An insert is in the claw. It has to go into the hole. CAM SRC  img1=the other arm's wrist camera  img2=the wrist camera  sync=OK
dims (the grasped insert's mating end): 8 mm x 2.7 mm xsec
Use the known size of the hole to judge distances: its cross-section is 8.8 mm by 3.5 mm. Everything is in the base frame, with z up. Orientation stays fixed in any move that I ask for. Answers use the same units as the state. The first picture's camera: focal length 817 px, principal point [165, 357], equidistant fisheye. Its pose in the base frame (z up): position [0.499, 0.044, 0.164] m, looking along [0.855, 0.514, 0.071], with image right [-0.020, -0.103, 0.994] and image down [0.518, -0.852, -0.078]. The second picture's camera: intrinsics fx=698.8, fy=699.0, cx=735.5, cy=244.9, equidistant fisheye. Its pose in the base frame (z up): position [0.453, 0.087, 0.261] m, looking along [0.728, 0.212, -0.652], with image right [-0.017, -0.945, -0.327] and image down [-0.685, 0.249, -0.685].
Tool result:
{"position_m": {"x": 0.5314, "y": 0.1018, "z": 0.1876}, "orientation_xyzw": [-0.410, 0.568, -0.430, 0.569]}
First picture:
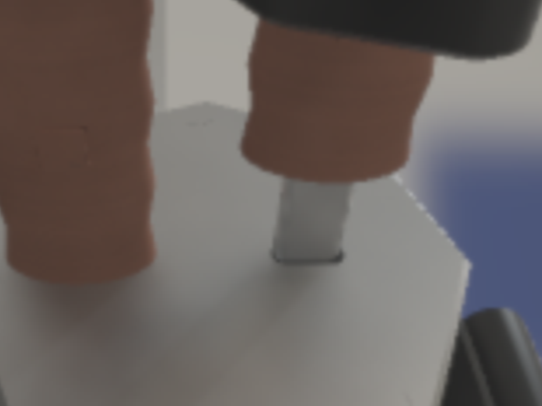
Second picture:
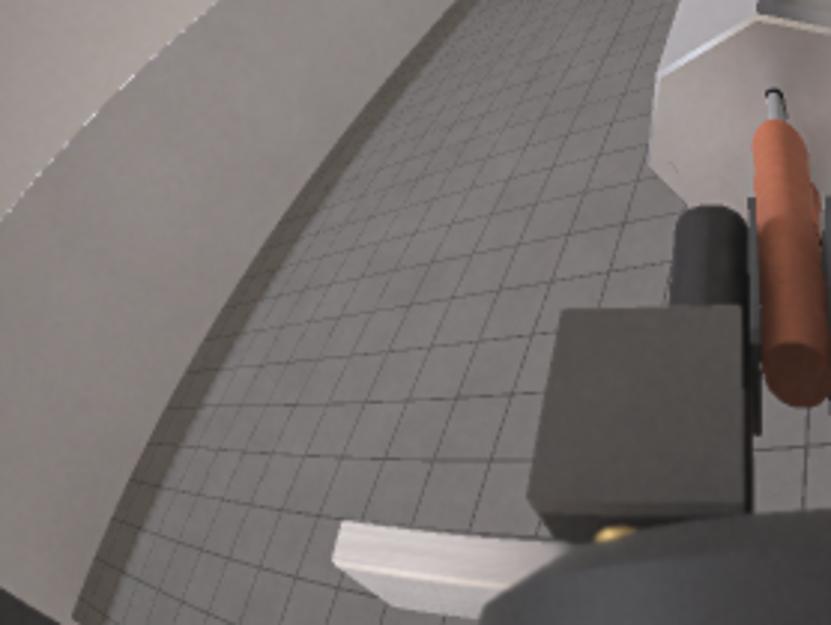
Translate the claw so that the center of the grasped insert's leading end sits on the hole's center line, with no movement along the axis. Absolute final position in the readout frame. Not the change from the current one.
{"x": 0.5314, "y": 0.1017, "z": 0.1879}
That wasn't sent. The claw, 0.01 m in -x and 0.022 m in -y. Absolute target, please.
{"x": 0.5214, "y": 0.0798, "z": 0.1876}
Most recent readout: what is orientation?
[-0.410, 0.568, -0.430, 0.569]
